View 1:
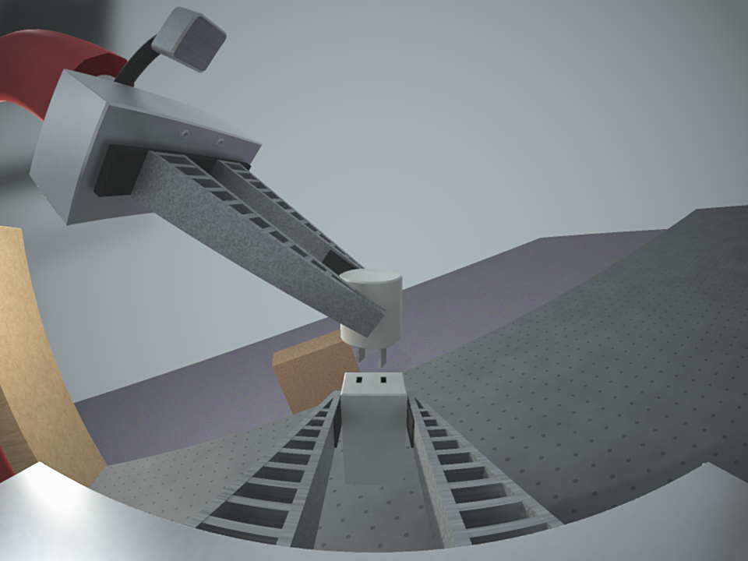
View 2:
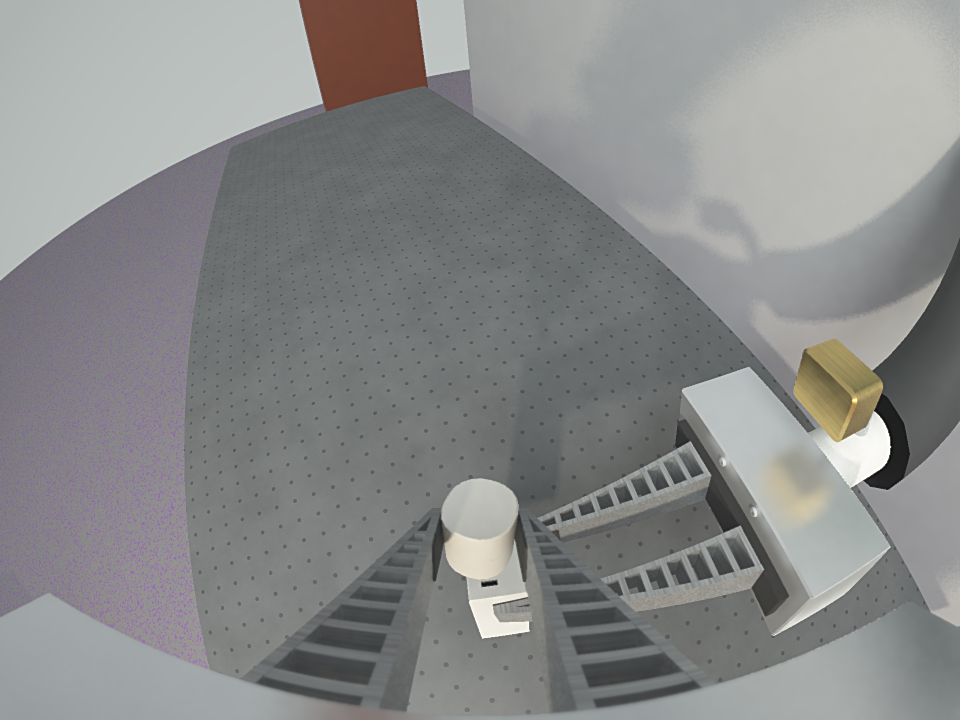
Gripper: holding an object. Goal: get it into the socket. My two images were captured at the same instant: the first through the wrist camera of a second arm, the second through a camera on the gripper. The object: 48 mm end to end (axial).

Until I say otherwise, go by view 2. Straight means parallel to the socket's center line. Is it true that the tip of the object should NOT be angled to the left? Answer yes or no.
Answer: yes
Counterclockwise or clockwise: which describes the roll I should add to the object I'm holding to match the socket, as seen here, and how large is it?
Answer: Counterclockwise, 28°.
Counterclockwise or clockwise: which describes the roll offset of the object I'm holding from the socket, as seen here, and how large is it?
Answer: Clockwise, 28°.
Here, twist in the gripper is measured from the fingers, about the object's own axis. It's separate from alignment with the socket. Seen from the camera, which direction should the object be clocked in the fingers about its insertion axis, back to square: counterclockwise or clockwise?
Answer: counterclockwise
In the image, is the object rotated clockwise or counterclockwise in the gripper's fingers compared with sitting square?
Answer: clockwise
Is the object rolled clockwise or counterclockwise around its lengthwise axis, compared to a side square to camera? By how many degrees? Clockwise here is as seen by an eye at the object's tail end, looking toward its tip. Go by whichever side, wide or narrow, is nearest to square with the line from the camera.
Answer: Clockwise, 21°
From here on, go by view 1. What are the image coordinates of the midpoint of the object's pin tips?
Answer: (371, 363)
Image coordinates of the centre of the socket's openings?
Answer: (371, 379)
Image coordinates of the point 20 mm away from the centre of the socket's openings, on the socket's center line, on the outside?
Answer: (371, 344)
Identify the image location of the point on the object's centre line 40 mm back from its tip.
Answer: (370, 289)
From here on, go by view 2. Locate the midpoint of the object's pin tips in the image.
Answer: (479, 565)
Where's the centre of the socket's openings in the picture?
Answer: (487, 572)
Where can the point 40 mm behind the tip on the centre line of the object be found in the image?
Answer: (480, 518)
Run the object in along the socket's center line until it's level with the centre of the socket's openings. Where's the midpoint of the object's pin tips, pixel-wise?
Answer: (481, 572)
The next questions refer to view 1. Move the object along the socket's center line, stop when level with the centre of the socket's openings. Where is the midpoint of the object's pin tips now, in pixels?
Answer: (371, 377)
